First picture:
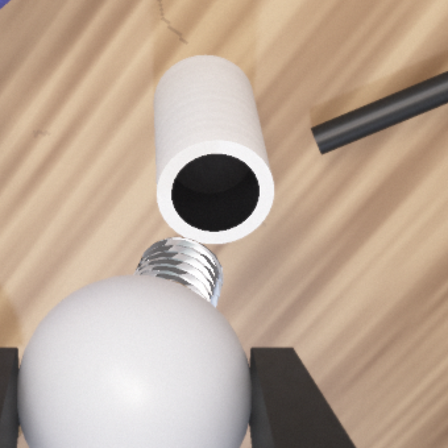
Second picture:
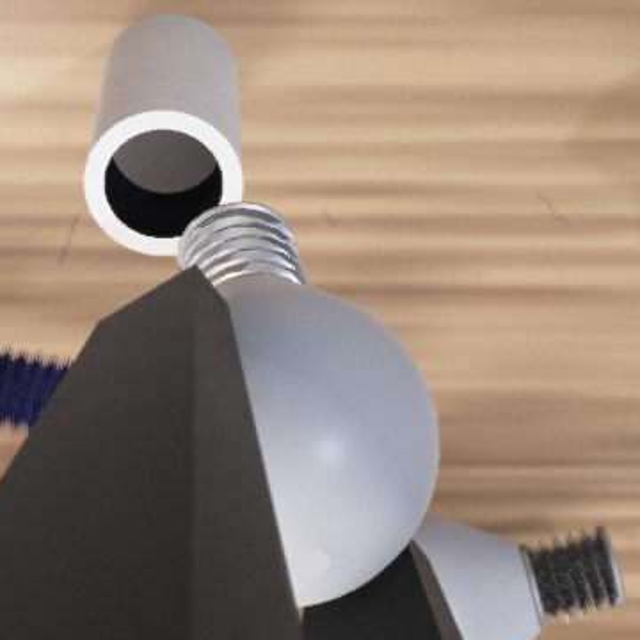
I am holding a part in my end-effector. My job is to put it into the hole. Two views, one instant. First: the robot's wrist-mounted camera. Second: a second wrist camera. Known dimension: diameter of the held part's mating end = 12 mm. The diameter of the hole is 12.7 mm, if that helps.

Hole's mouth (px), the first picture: (215, 193)
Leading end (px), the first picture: (181, 273)
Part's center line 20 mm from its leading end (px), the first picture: (149, 355)
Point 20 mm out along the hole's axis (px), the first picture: (224, 266)
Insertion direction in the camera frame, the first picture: [0.00, -0.49, 0.87]
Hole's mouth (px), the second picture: (163, 184)
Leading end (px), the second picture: (235, 247)
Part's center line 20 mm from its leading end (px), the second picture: (265, 383)
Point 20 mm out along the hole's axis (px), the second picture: (158, 270)
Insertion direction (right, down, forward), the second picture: [-0.03, -0.43, 0.90]
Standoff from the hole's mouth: 12.8 mm
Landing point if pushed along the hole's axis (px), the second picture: (234, 194)
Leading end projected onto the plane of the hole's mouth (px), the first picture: (178, 226)
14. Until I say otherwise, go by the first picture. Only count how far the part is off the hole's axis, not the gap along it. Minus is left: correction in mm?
5.7 mm
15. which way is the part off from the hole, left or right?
left
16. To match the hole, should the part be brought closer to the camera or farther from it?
Closer
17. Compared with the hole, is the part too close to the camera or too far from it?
Too far
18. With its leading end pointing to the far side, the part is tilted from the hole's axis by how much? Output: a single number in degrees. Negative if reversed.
2
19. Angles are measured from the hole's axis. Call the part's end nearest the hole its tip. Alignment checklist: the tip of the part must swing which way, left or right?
left
